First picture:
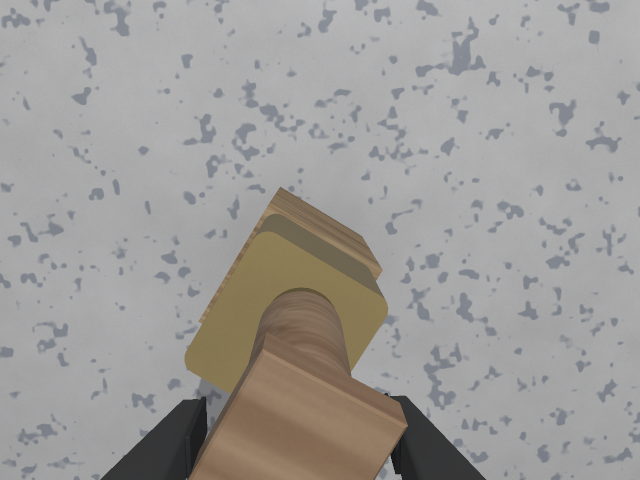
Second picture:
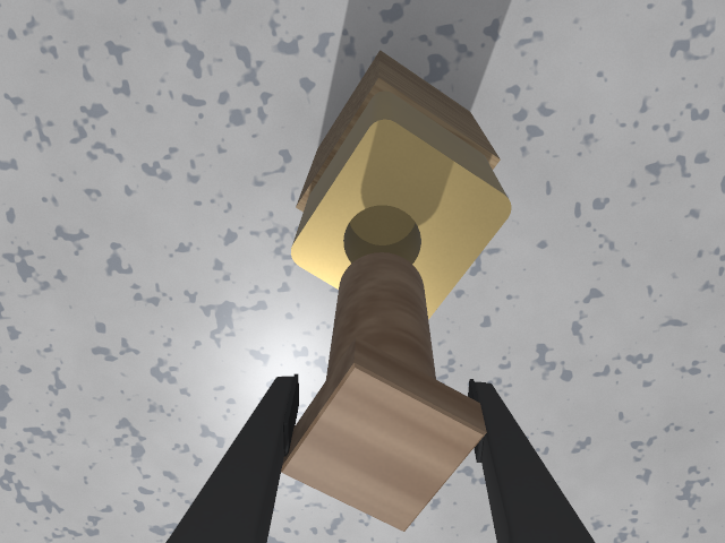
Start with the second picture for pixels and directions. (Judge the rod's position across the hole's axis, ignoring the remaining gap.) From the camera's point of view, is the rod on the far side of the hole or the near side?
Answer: The far side

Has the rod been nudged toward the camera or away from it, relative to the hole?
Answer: Away from it
